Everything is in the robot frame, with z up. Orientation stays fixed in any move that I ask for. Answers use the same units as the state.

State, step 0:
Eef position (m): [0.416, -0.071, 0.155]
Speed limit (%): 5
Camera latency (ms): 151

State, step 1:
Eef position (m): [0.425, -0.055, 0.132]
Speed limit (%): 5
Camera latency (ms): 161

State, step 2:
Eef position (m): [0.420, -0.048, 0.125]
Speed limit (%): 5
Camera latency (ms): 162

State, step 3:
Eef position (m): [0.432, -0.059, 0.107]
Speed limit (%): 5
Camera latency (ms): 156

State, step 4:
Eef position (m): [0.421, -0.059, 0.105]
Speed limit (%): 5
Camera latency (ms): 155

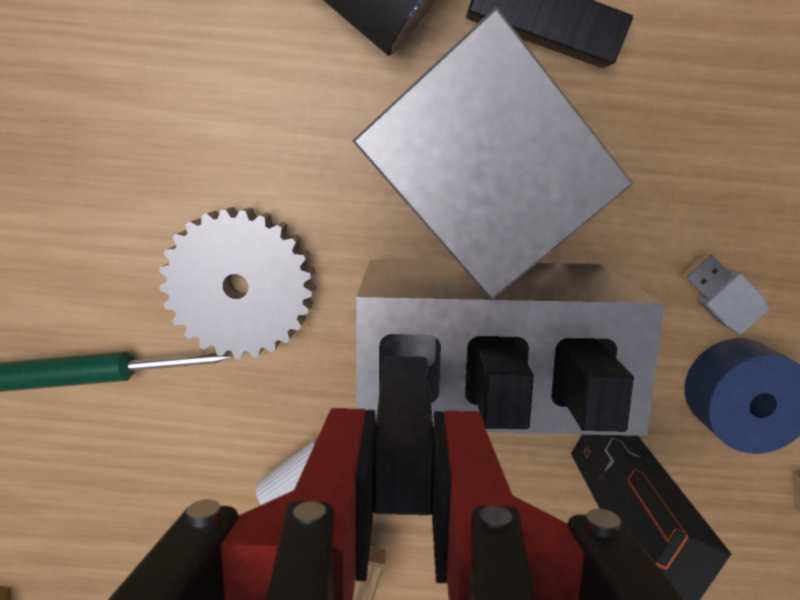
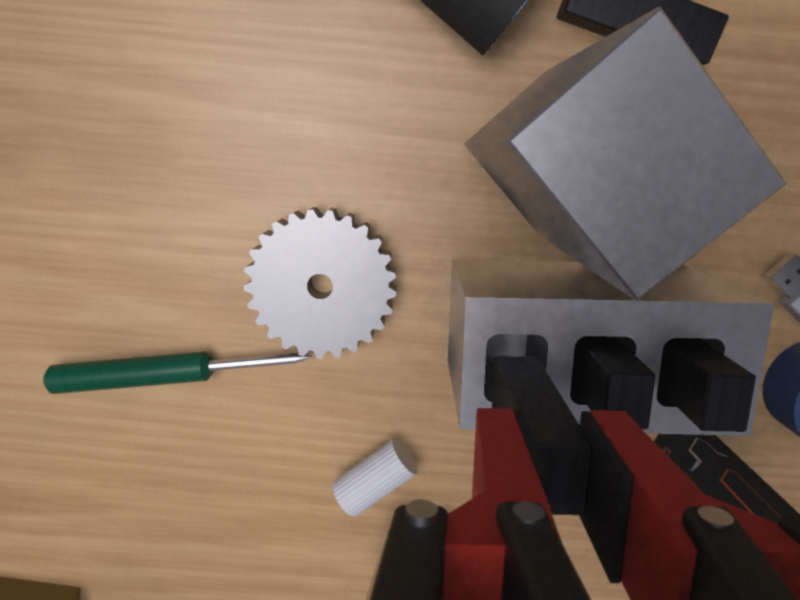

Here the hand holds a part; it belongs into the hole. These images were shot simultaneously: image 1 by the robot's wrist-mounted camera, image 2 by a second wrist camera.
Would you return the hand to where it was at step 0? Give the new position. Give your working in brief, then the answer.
Now at [0.421, -0.059, 0.105]
Move by [-0.005, -0.012, 0.050]
x: 0.421 - 0.005 = 0.416
y: -0.059 - 0.012 = -0.071
z: 0.105 + 0.050 = 0.155
Answer: [0.416, -0.071, 0.155]
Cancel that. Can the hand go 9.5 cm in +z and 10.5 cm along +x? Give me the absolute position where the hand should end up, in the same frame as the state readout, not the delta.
[0.526, -0.059, 0.200]
